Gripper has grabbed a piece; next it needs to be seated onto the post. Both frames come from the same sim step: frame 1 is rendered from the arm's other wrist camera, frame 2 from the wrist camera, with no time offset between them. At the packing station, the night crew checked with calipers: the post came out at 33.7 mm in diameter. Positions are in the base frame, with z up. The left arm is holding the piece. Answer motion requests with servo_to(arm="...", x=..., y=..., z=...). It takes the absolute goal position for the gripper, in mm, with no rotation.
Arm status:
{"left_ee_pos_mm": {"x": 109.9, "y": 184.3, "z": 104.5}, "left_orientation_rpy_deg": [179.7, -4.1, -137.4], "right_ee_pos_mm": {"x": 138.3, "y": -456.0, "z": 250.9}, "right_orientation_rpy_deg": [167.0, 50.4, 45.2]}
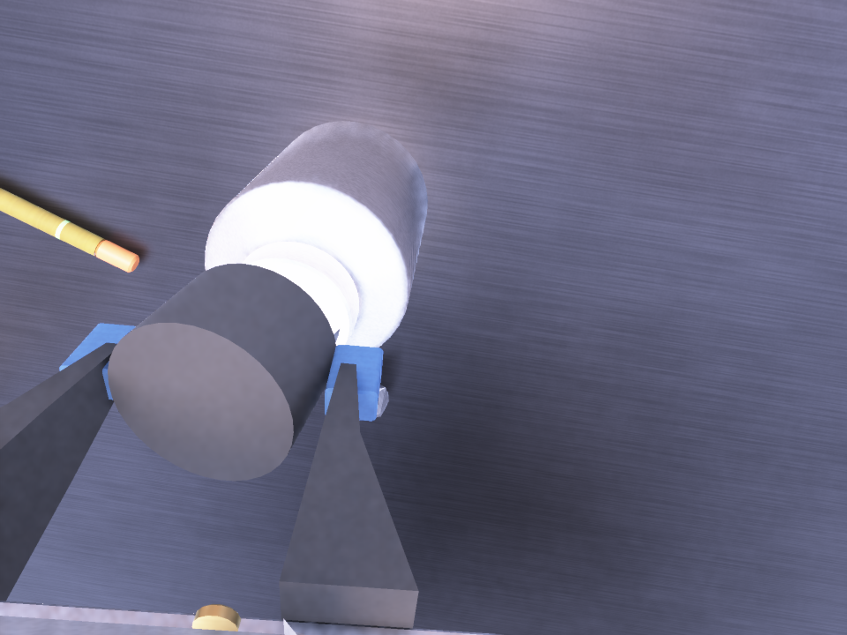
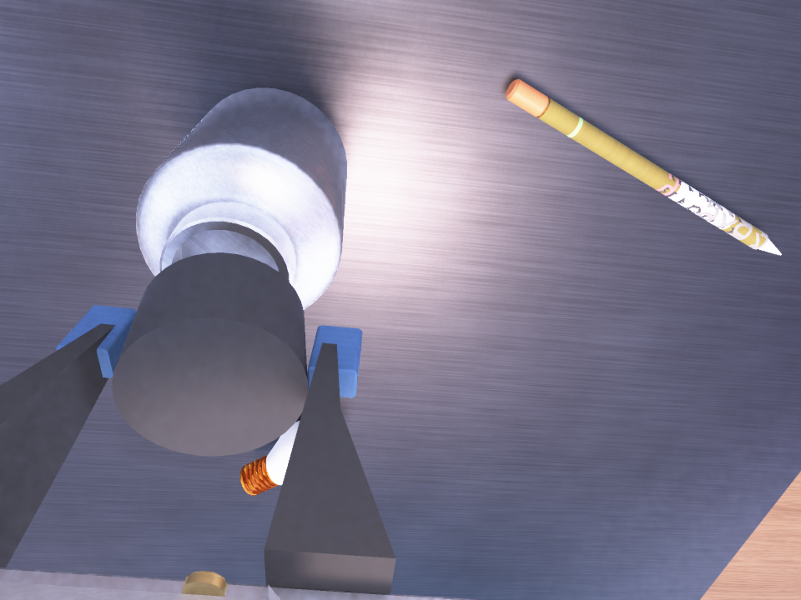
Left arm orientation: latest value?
[179.7, -4.1, -137.4]
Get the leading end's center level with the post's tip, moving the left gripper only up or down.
servo_to(arm="left", x=109.9, y=184.3, z=90.2)
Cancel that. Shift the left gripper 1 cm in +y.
servo_to(arm="left", x=109.9, y=194.3, z=104.5)
